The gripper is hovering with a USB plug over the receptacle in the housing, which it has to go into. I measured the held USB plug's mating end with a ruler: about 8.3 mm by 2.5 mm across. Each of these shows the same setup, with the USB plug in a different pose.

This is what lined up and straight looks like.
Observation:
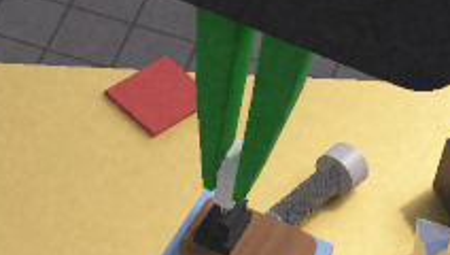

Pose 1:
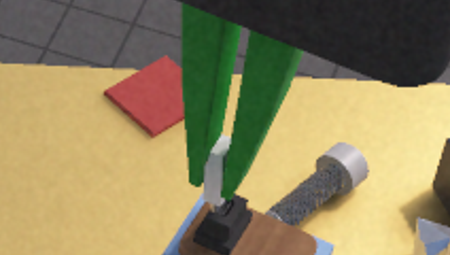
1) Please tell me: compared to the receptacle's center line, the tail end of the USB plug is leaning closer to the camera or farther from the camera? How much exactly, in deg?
1° farther
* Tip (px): (218, 205)

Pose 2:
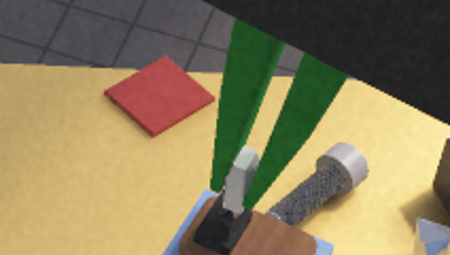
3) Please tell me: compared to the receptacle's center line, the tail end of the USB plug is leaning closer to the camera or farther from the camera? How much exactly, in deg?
5° closer
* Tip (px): (237, 209)

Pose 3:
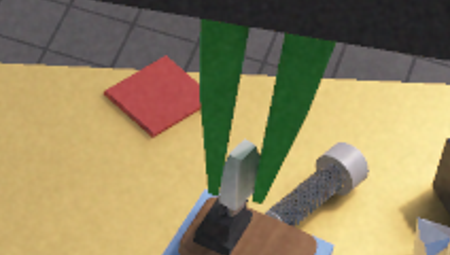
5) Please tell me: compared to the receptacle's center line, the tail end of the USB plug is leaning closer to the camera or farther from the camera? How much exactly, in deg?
2° farther
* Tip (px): (236, 210)

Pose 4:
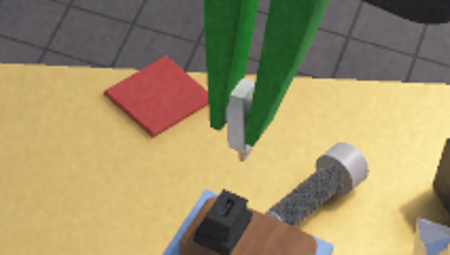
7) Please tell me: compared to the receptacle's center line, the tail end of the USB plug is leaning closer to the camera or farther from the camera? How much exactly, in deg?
4° farther
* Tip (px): (245, 154)

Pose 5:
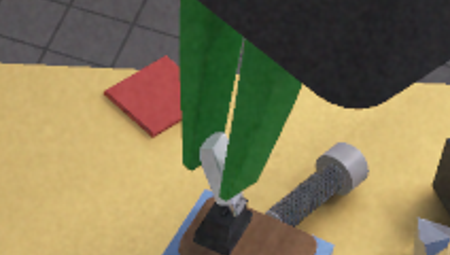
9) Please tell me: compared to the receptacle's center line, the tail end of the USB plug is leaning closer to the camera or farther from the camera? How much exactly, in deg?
11° farther
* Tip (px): (239, 209)

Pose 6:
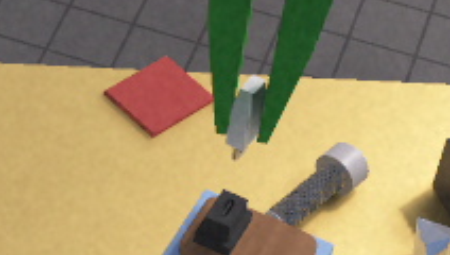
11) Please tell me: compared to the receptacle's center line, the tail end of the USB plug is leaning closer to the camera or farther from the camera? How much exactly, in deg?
9° farther
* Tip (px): (238, 154)

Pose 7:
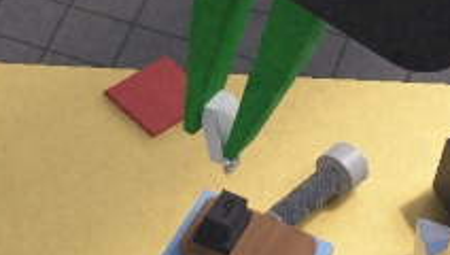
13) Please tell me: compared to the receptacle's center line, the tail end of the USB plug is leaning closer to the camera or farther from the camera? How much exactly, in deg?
6° farther
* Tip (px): (232, 168)
